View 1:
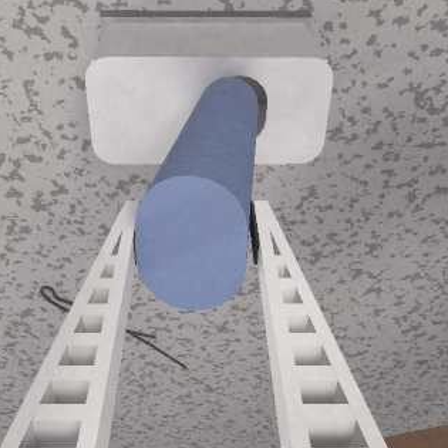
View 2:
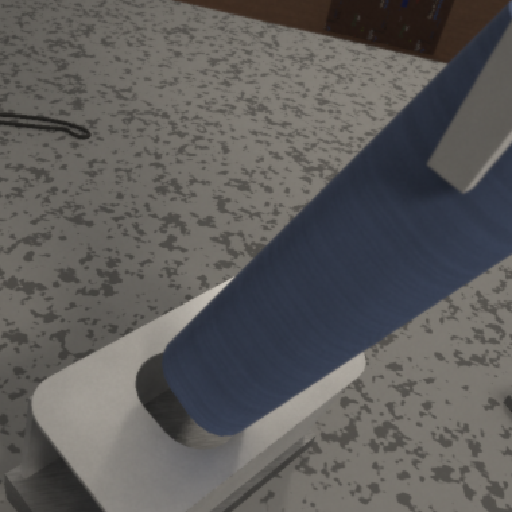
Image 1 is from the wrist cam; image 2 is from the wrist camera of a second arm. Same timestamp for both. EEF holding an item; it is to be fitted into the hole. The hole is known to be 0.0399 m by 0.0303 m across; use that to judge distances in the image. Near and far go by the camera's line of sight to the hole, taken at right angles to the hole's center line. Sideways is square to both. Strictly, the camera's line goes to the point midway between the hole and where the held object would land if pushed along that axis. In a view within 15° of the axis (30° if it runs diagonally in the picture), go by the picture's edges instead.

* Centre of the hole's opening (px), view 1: (237, 111)
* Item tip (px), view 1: (228, 115)
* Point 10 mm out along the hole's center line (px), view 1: (239, 120)
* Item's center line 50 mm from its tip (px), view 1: (219, 146)
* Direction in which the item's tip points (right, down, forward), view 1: [0.13, -0.28, 0.95]
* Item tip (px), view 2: (208, 383)
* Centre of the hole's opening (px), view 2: (187, 398)
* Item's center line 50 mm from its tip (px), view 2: (301, 308)
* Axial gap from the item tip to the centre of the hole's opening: 7.5 mm
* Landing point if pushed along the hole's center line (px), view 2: (202, 395)
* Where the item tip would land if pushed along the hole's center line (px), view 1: (227, 108)
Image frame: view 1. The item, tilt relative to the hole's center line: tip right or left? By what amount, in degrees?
Right, 6 deg
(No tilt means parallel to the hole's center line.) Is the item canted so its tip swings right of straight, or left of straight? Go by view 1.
Right
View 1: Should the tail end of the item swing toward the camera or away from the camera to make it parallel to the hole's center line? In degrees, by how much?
Away, 14 deg
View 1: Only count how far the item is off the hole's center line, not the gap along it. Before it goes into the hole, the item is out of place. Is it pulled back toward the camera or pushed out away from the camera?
Pulled back
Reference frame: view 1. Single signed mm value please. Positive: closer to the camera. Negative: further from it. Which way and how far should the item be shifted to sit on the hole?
-2.8
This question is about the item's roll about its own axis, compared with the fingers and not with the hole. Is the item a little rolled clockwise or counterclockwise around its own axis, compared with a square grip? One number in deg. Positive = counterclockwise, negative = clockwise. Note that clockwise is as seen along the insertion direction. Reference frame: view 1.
-1
